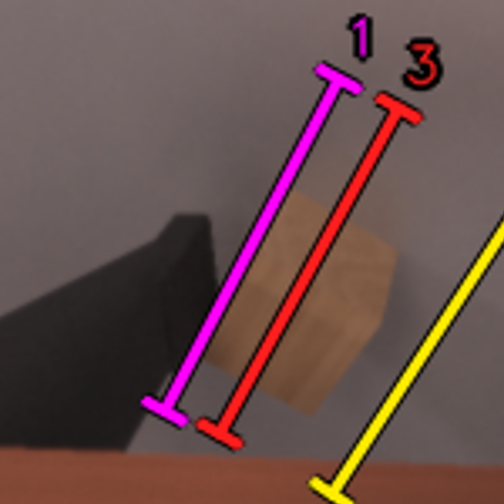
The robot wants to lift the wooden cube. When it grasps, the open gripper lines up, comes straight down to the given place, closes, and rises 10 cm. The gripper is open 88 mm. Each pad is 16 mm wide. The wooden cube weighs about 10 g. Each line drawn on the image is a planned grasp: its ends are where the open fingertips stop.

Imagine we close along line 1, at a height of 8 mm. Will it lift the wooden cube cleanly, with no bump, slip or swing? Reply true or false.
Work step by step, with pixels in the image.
Open fingertips: (164, 411) and (338, 78)
Way in: clear.
The fingers overlap it by 18 mm from their tips.
Width at the pads: 25 mm
Once gripped, the pads press on it head-on.
Weight: about 10 g
Center of mass: (301, 298), 11 mm horizontally from the middle of where it's gripped
The pads can hold that.
Answer: true
